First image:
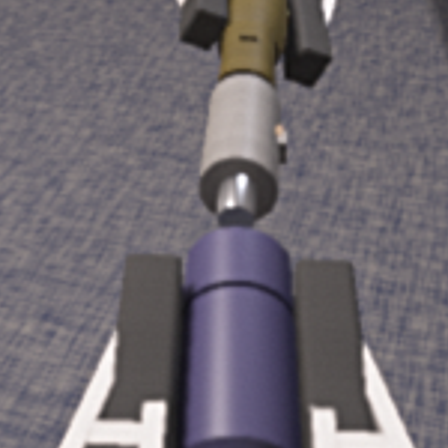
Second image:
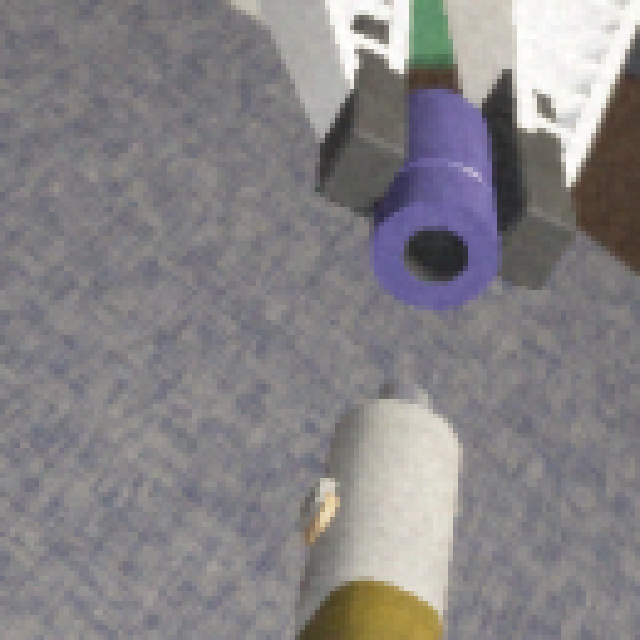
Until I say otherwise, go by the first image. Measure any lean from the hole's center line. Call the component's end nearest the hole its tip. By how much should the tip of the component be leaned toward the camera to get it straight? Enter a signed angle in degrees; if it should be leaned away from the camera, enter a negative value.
-7°

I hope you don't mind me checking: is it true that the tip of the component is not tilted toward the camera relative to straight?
No

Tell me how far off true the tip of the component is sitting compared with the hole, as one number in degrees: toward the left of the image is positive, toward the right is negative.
3°

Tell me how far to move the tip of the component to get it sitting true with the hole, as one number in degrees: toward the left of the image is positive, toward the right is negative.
-3°

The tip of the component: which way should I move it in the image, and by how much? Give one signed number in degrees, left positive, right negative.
-3°

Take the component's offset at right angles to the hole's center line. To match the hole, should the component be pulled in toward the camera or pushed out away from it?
Pulled in

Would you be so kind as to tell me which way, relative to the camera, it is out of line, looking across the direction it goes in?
Away from the camera

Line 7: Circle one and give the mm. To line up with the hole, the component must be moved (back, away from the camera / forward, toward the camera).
Forward, toward the camera, 7.2 mm
